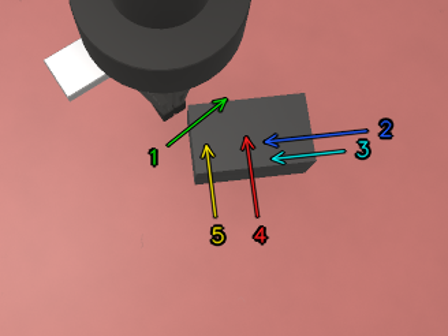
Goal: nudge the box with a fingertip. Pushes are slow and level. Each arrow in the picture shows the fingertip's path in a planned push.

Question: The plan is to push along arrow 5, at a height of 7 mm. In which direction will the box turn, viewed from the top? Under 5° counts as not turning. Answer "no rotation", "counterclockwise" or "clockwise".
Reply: clockwise

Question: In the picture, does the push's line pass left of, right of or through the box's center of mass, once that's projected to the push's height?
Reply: Left of it

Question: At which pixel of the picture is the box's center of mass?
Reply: (248, 140)
